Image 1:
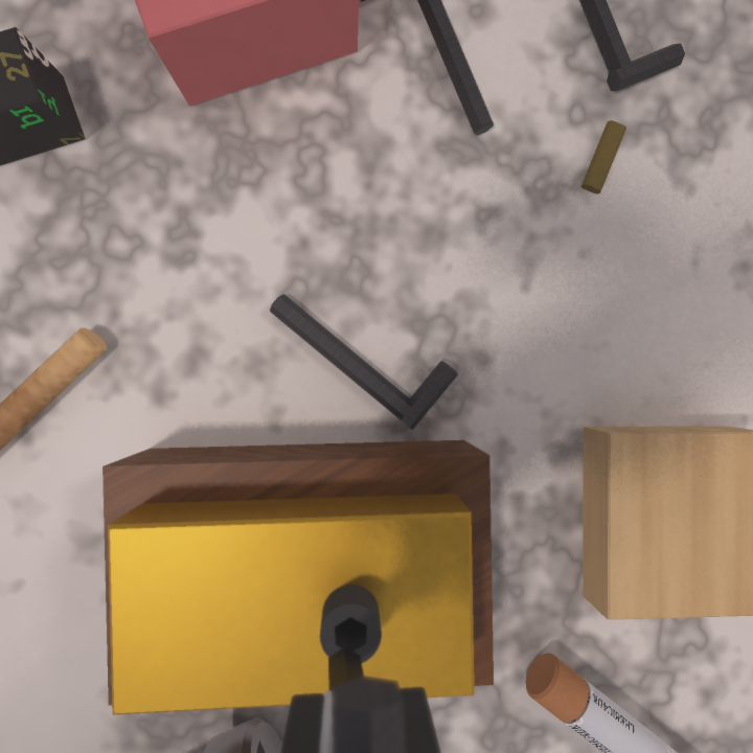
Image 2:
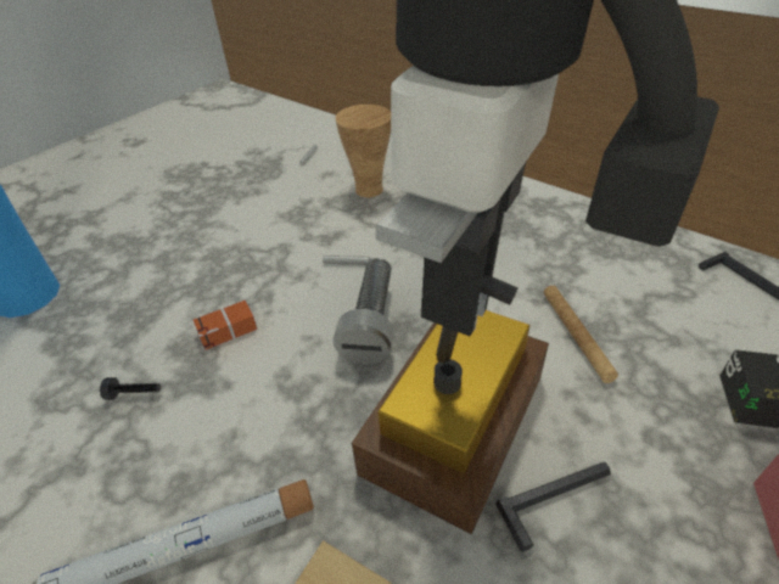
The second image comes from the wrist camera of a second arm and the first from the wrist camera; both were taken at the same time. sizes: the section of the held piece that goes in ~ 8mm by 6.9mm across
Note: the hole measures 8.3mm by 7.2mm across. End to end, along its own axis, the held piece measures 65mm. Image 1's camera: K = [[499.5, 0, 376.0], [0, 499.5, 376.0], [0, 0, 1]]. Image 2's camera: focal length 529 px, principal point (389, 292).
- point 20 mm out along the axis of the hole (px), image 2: (449, 342)
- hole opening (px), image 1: (350, 635)
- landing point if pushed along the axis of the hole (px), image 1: (344, 651)
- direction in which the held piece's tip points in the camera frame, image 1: [-0.11, 0.15, 0.98]

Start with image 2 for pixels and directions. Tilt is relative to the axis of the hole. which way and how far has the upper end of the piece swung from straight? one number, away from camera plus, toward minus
-7°

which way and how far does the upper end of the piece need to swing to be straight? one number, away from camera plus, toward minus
+7°
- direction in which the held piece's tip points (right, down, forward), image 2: [-0.06, 0.64, 0.77]
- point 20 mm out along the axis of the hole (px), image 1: (351, 690)
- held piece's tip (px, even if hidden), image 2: (443, 357)
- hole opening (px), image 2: (448, 369)

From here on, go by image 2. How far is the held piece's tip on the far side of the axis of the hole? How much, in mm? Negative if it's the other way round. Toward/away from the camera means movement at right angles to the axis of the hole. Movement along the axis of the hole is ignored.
+2.8

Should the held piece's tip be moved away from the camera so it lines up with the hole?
no
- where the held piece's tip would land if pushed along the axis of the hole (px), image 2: (442, 365)

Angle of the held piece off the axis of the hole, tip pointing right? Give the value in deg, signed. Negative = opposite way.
-7
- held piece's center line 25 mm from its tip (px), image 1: (351, 728)
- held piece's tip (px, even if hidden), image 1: (344, 665)

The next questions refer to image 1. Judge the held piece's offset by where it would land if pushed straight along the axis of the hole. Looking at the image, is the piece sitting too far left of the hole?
Yes

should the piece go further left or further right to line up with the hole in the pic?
further right
